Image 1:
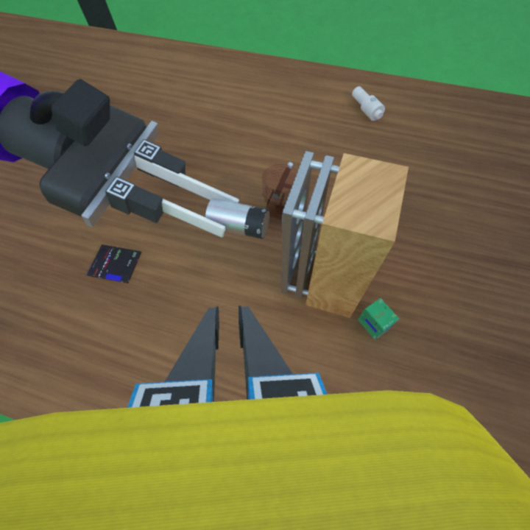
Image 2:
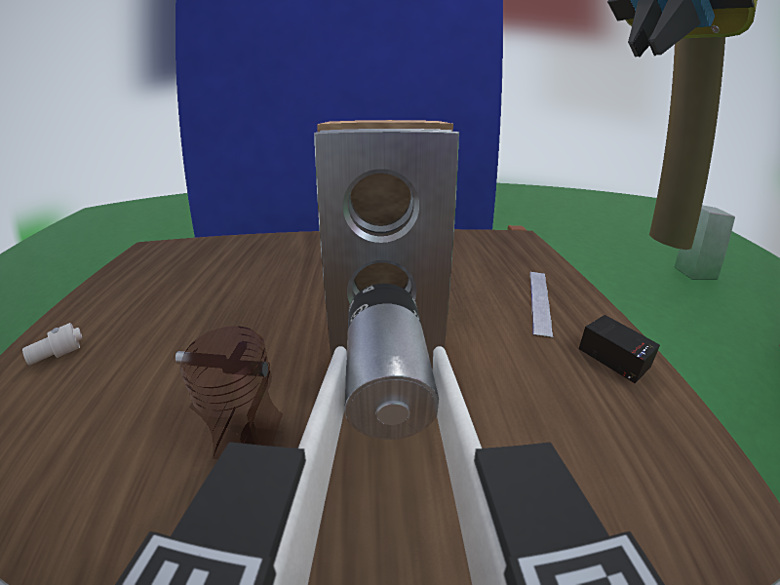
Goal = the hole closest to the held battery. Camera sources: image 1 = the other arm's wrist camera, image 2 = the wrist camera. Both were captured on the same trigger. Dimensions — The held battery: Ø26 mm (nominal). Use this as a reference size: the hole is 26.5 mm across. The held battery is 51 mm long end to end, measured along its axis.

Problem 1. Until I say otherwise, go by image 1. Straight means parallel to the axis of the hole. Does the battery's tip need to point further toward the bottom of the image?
Yes
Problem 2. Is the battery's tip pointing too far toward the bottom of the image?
No
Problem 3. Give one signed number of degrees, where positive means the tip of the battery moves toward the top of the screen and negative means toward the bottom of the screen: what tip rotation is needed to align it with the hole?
-3
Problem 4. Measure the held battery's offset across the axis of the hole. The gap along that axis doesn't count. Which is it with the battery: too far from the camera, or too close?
Too close to the camera, 3 mm.
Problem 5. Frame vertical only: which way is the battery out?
Toward the top
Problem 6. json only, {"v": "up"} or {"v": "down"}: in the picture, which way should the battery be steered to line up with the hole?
{"v": "down"}
